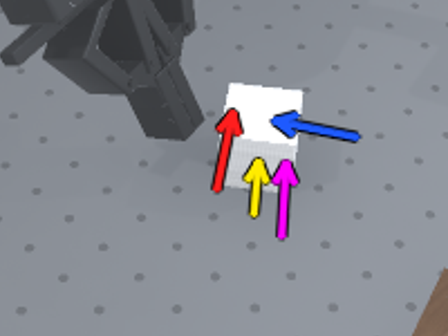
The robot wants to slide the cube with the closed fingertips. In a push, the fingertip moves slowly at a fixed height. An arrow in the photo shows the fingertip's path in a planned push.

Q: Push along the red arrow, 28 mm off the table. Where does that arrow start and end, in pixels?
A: From (217, 188) to (232, 113)

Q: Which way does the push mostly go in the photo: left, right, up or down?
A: up

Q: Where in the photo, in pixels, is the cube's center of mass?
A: (260, 138)

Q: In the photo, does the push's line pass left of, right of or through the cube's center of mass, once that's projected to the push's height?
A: Left of it

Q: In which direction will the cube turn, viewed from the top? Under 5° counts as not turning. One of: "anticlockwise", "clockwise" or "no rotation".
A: clockwise
